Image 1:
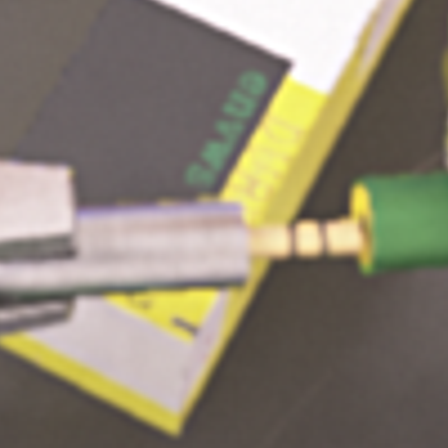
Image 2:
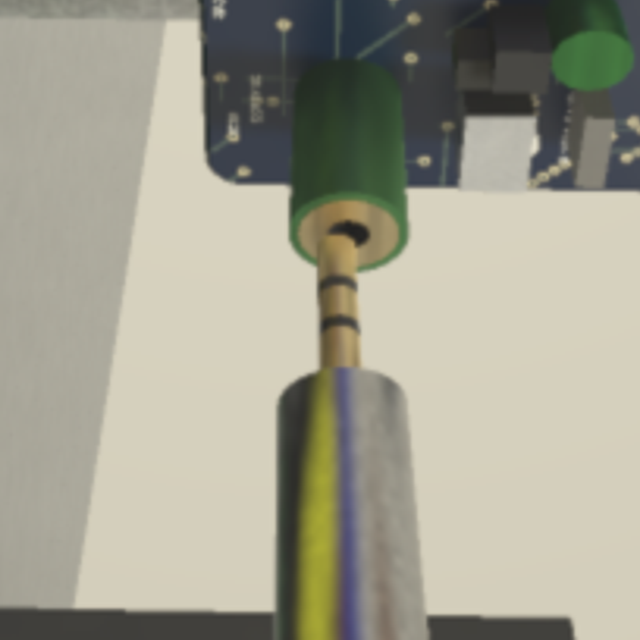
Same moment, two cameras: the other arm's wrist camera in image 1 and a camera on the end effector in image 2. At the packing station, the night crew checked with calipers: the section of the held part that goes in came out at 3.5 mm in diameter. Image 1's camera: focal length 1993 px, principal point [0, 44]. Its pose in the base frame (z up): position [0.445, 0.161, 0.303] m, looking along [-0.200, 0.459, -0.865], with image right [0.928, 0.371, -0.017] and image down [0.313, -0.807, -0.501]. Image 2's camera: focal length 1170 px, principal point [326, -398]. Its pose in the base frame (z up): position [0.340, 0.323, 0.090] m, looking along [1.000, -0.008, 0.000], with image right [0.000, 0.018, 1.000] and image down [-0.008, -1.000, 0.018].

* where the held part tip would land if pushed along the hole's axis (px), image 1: [362, 236]
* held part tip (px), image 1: [361, 236]
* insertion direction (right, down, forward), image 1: [1.00, -0.07, 0.02]
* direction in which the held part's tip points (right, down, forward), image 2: [-0.03, -0.44, 0.90]

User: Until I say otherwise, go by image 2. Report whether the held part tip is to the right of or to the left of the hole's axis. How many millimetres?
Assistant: 1.2 mm left

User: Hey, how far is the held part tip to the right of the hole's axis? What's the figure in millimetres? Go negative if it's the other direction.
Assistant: -1.2
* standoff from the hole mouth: 0.2 mm
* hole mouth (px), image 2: [348, 233]
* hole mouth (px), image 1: [363, 225]
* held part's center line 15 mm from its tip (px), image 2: [342, 420]
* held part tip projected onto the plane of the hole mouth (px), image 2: [335, 240]
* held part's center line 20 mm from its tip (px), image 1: [189, 246]
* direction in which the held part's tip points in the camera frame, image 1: [1.00, -0.05, 0.05]
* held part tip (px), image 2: [335, 242]
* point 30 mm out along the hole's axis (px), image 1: [103, 243]

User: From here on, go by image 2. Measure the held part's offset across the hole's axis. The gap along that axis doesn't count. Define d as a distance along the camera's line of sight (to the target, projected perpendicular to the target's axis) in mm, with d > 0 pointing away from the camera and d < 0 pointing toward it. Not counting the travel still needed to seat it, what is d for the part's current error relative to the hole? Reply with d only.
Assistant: 0.8

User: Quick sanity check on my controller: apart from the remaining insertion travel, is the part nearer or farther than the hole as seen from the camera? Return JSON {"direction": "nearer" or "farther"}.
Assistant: {"direction": "farther"}

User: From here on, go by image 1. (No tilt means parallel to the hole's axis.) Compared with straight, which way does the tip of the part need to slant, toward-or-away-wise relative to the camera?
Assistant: Toward the camera

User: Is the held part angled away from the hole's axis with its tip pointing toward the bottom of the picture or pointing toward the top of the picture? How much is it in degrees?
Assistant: 0.7° down
